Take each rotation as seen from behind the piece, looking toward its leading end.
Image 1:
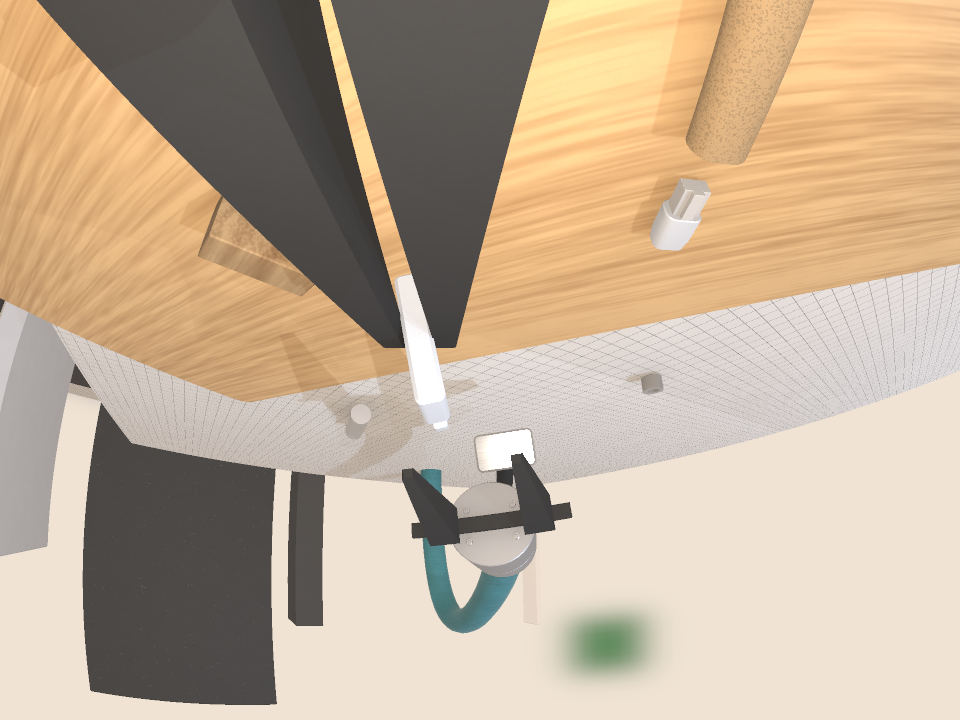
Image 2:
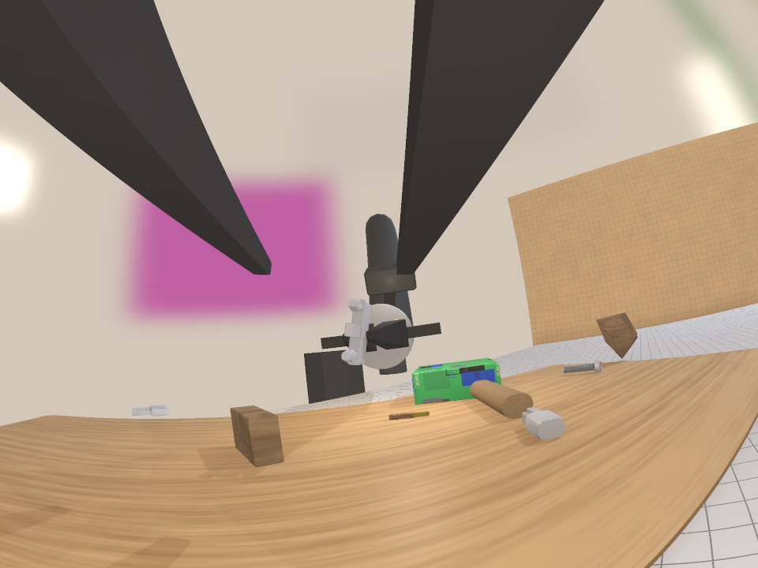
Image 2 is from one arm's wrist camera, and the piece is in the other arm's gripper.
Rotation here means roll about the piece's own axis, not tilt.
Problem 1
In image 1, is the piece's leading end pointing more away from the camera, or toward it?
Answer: Away
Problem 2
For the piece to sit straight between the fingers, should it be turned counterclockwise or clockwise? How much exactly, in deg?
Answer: 13.4° clockwise
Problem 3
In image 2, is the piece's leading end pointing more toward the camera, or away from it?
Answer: Toward
